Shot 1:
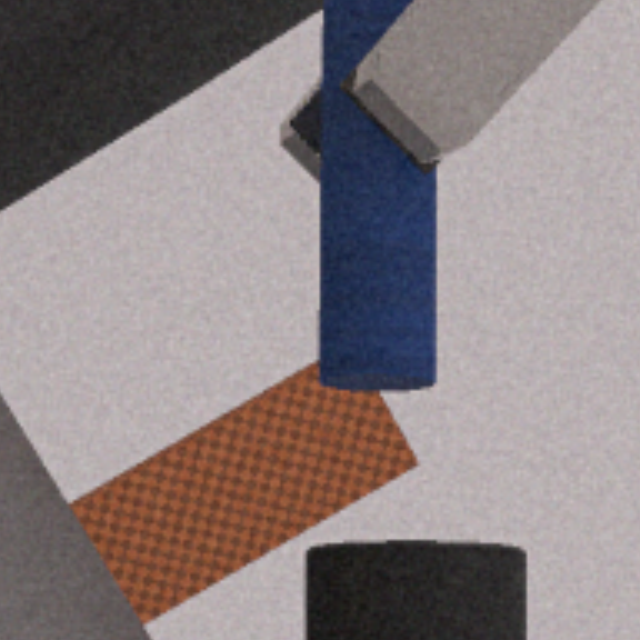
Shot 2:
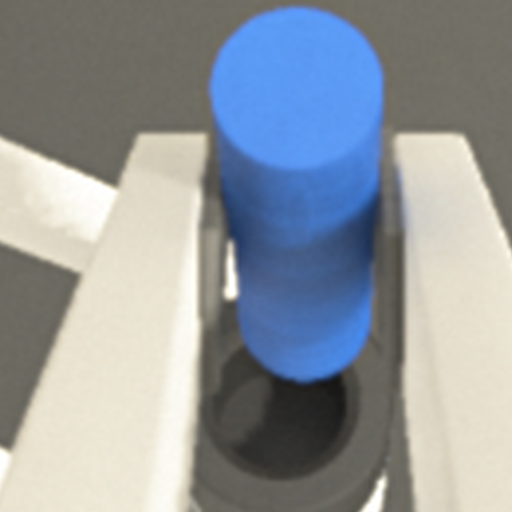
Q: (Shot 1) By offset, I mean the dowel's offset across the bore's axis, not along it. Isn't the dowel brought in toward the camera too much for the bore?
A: No
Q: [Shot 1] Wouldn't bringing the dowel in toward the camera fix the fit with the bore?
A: Yes
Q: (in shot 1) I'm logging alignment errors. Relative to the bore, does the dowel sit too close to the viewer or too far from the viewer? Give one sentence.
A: It sits too far from the viewer.
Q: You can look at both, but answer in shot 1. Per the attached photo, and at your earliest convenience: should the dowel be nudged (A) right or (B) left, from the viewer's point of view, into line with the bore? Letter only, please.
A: A
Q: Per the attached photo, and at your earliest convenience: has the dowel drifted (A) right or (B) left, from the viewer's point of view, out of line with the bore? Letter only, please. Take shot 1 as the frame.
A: B
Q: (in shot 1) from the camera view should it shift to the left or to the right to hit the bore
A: to the right
